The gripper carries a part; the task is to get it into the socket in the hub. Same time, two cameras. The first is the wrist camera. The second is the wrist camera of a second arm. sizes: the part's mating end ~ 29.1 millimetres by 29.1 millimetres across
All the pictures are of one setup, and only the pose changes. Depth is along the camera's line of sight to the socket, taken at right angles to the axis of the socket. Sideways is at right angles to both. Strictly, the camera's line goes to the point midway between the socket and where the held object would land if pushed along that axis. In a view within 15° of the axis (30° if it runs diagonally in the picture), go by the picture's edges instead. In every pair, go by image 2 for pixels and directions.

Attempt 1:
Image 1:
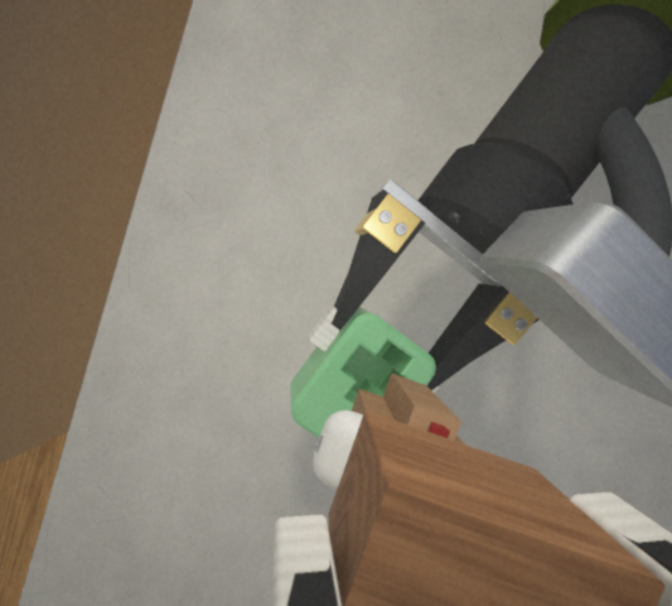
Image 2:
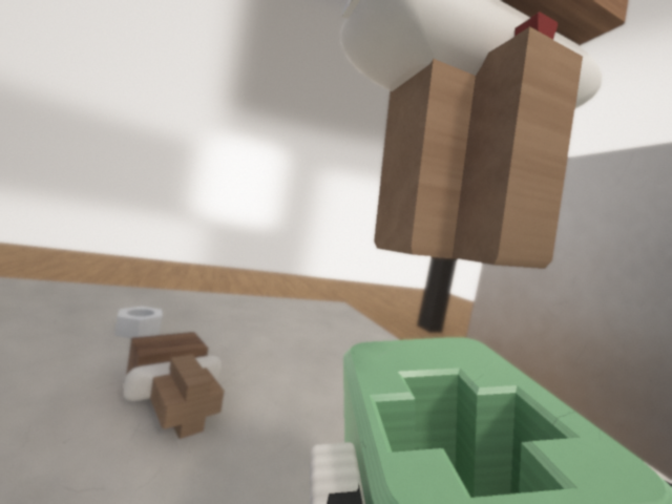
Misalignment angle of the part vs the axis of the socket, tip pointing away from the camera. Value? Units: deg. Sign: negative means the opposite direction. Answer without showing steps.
-5
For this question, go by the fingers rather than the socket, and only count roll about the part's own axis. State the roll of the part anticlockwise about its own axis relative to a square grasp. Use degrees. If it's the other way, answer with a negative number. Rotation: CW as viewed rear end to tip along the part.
-20
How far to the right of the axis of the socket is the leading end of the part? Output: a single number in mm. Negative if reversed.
-2
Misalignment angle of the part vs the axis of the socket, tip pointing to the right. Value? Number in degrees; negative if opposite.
-5
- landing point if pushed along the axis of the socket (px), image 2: (449,396)
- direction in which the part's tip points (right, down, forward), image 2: [-0.10, 0.99, 0.06]

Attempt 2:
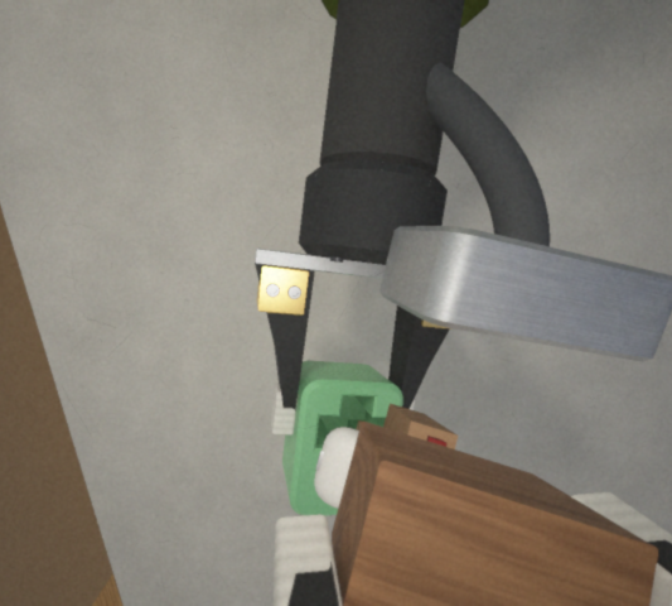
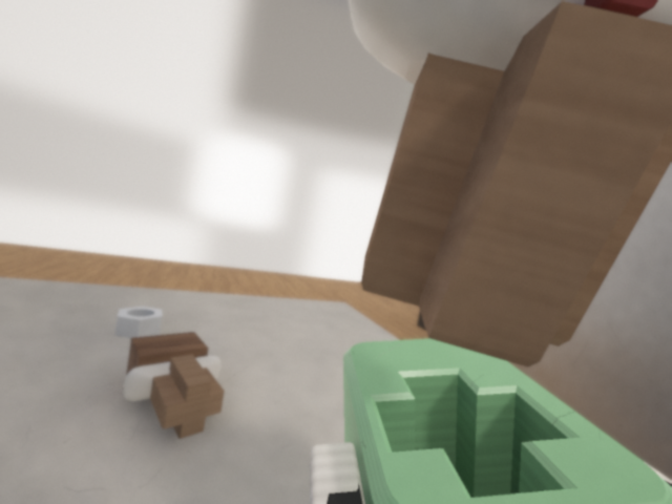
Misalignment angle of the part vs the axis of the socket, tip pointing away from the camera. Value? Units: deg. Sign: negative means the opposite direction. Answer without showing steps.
4
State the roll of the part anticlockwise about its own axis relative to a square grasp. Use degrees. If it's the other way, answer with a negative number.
-19
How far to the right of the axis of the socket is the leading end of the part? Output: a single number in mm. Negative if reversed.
-3
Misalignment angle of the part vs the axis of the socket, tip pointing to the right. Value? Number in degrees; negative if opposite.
-18
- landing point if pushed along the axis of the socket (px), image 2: (445,438)
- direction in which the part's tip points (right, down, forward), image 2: [-0.24, 0.92, 0.29]

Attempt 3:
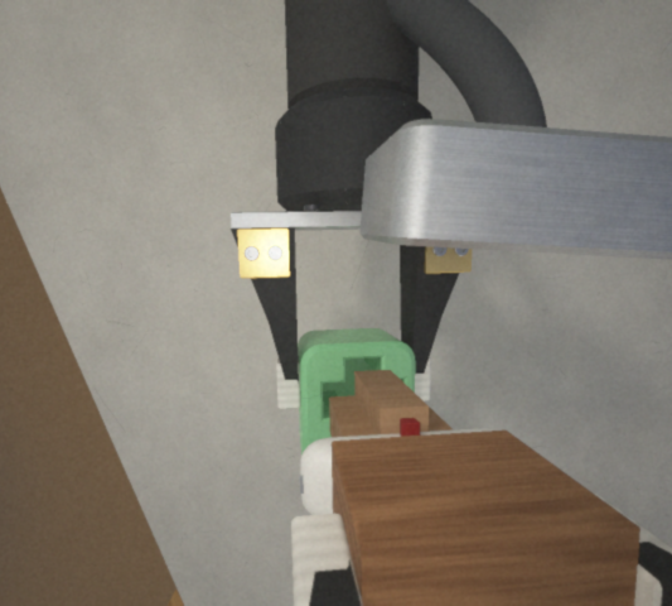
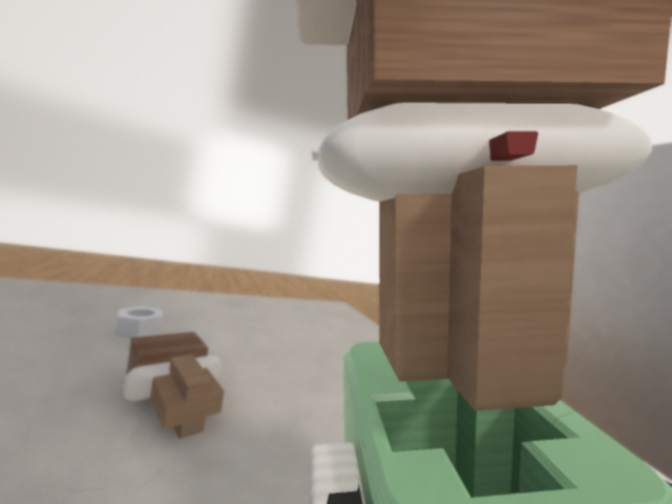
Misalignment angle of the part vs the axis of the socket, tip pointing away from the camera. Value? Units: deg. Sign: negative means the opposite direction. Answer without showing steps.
0
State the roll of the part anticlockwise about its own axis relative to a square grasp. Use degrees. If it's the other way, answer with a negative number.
0
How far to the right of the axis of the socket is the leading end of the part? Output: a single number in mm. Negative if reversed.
0
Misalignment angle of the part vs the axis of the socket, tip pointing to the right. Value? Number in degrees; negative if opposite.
0
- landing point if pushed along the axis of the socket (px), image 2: (462,413)
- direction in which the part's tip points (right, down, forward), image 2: [0.02, 0.99, 0.11]

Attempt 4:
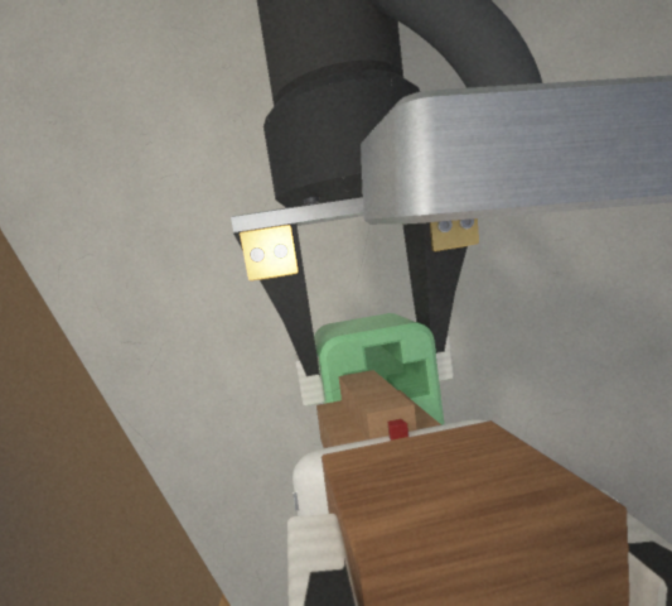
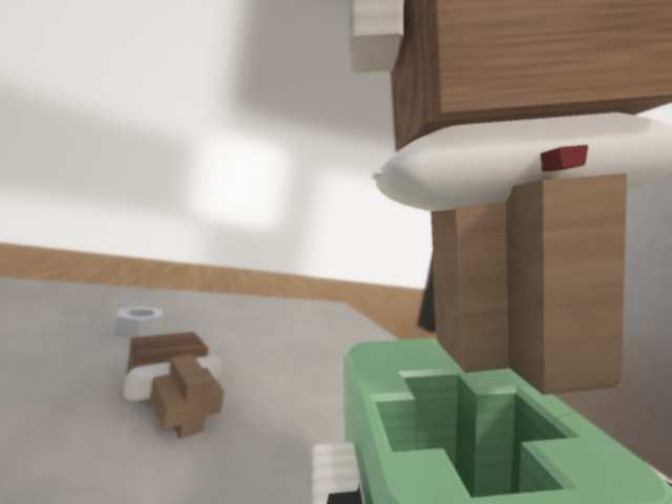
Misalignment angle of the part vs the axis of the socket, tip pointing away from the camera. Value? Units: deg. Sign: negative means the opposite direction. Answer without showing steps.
2
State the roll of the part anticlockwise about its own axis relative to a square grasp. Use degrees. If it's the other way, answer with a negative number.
6
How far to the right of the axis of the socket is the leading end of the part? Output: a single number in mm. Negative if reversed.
9
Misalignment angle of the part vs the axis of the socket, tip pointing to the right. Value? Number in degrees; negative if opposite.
3
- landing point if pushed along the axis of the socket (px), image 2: (517,396)
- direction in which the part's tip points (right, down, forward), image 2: [0.09, 0.99, 0.12]
